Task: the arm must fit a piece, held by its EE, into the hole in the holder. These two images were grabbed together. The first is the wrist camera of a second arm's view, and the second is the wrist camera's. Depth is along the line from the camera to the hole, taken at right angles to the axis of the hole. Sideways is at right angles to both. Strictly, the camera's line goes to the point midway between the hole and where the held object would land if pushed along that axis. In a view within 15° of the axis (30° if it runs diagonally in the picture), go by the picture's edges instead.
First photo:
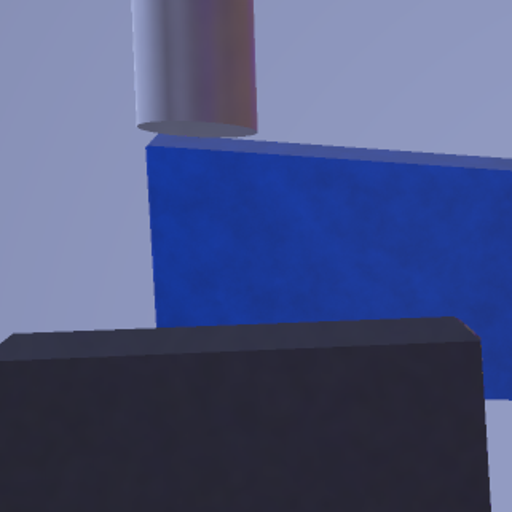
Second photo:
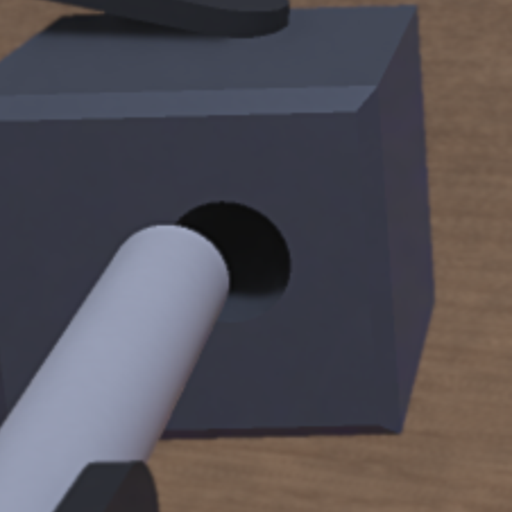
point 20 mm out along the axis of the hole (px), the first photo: (244, 33)
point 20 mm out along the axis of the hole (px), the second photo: (167, 363)
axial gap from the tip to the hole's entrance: 13.4 mm
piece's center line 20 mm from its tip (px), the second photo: (96, 410)
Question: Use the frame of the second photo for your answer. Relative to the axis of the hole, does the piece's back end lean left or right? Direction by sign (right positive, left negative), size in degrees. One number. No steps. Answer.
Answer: 0
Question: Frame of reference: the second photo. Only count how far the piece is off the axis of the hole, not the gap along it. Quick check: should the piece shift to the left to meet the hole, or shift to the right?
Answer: It should shift to the right.
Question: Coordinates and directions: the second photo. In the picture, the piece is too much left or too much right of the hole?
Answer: Too much left
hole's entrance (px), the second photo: (226, 262)
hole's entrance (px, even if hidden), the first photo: (266, 326)
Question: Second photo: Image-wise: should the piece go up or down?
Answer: Down
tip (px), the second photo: (170, 279)
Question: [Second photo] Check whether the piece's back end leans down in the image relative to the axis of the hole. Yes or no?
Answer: yes
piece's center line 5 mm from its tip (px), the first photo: (195, 54)
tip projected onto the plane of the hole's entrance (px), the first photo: (214, 328)
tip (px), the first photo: (198, 129)
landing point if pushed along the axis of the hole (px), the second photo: (210, 219)
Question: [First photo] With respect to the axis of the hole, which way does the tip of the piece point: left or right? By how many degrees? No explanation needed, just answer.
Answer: 2° left
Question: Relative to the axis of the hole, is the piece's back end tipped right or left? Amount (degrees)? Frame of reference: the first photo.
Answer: 2° right
